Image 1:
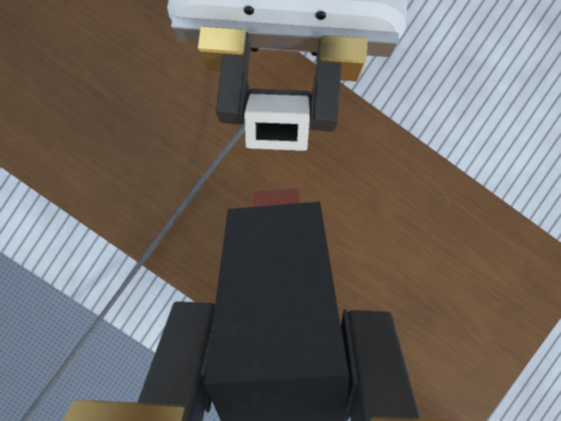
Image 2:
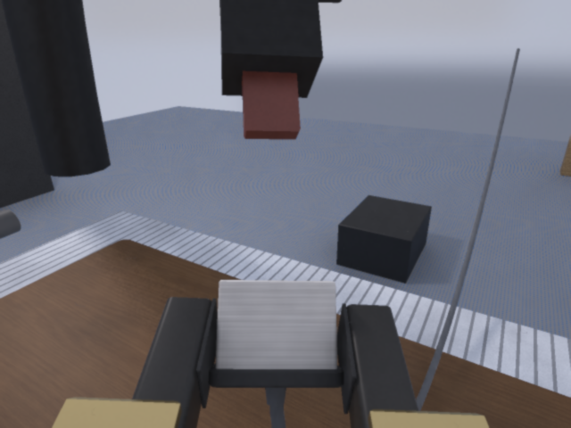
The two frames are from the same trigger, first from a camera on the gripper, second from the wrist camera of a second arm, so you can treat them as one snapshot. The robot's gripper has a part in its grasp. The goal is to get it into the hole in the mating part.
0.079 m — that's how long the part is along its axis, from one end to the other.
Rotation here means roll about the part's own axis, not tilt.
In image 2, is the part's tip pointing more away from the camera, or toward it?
Toward

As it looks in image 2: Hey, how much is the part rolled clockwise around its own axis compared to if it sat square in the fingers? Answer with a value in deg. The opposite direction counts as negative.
6

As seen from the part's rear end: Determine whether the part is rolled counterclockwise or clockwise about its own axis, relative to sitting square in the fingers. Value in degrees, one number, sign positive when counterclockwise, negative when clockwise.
6
